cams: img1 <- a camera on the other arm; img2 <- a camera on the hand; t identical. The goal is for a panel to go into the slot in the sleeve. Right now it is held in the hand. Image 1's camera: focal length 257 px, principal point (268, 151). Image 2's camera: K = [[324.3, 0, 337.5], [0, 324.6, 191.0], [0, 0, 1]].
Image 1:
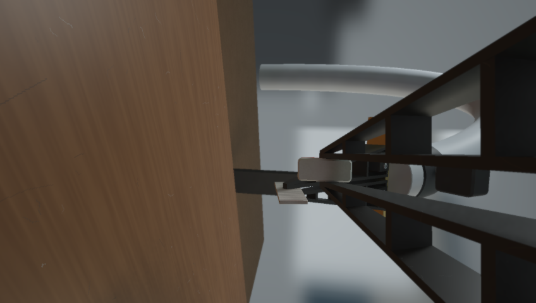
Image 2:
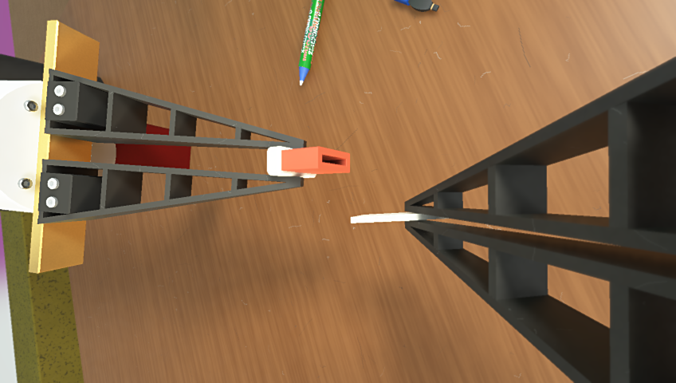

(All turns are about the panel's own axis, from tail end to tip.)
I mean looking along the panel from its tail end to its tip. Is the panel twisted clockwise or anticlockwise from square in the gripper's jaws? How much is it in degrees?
0°

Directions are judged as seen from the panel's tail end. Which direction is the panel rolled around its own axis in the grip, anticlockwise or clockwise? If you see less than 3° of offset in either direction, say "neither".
neither
